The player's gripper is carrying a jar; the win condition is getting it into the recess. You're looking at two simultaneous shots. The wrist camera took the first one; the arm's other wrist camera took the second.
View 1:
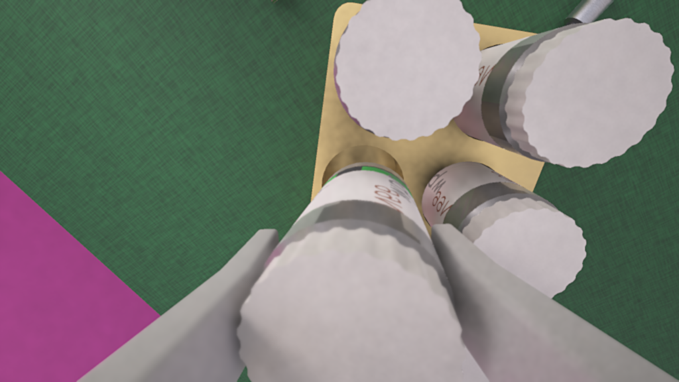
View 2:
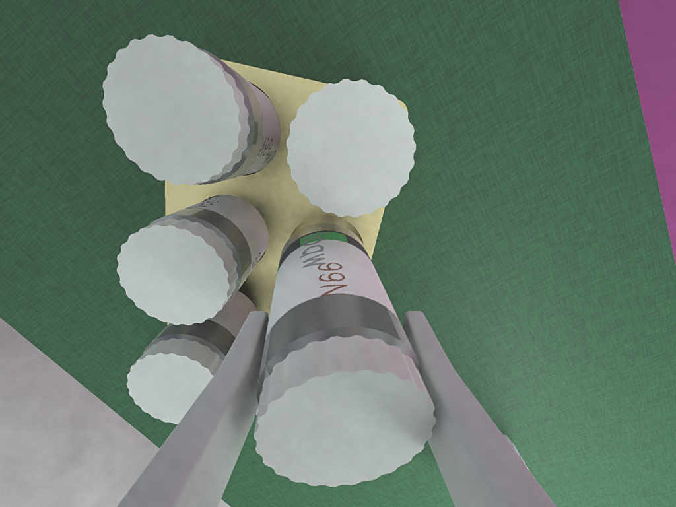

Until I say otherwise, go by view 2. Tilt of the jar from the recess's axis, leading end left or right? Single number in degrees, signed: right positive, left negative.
-6

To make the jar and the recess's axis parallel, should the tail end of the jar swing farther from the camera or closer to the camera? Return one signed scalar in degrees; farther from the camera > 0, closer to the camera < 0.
-4

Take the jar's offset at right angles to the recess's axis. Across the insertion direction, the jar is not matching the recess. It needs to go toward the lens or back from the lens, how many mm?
Back from the lens, 3.4 mm.

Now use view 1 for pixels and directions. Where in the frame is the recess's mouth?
(362,186)

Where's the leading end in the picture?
(365,207)

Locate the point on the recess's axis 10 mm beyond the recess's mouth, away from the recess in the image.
(363,191)

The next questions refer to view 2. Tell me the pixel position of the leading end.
(323,263)

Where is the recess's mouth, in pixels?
(325,252)

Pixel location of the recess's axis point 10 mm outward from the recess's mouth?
(325,257)

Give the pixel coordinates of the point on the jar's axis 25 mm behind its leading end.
(326,284)

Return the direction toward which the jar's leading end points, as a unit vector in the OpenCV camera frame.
[-0.10, -0.43, 0.90]

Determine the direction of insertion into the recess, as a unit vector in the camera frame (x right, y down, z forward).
[0.00, -0.35, 0.94]

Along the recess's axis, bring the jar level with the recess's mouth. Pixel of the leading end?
(325,248)

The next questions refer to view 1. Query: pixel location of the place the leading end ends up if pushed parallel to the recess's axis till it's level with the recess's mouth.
(363,190)

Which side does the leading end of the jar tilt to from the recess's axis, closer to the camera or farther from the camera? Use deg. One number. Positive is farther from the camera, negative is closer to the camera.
6

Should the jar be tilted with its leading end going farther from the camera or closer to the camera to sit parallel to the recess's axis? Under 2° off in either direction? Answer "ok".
closer

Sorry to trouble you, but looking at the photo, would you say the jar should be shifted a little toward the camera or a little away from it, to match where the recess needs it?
toward

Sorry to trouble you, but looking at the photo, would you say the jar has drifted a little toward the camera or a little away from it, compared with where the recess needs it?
away
